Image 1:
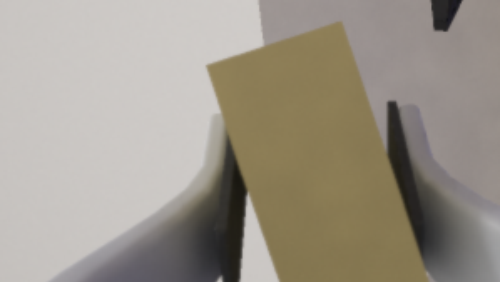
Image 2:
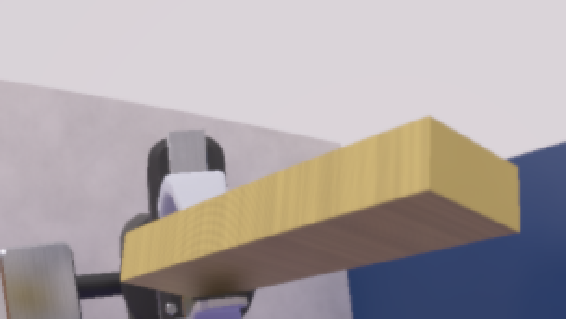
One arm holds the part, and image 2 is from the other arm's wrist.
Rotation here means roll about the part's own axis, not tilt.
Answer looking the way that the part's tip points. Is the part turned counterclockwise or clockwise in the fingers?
counterclockwise

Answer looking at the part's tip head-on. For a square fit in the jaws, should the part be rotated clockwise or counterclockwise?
counterclockwise

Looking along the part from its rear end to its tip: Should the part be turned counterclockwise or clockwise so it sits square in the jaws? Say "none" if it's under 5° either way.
clockwise

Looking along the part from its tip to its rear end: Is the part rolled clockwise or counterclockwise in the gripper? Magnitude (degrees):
clockwise, 16°

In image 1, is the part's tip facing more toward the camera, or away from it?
away
